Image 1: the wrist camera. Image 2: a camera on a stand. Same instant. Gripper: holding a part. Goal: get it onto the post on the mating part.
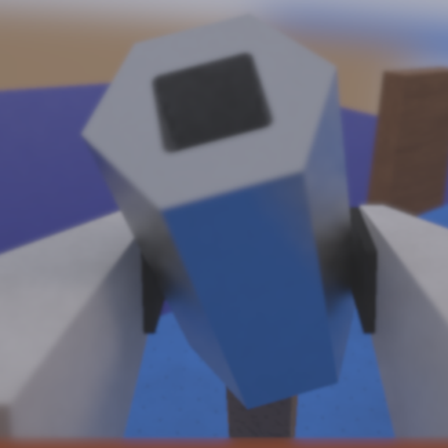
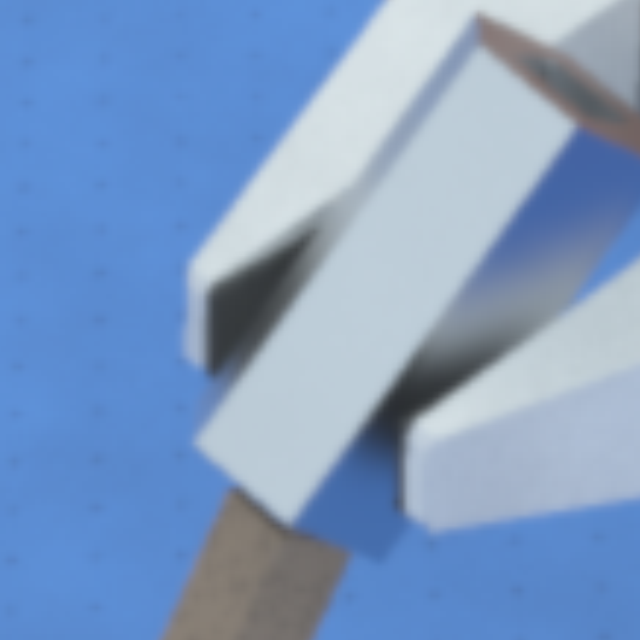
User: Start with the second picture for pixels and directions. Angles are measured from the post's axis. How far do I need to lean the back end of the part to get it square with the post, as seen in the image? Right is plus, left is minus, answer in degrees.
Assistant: -11°

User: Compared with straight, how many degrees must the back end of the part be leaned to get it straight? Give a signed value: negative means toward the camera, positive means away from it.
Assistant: -2°

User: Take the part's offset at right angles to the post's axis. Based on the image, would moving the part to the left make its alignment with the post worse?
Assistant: Yes

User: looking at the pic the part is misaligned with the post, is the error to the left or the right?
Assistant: to the left
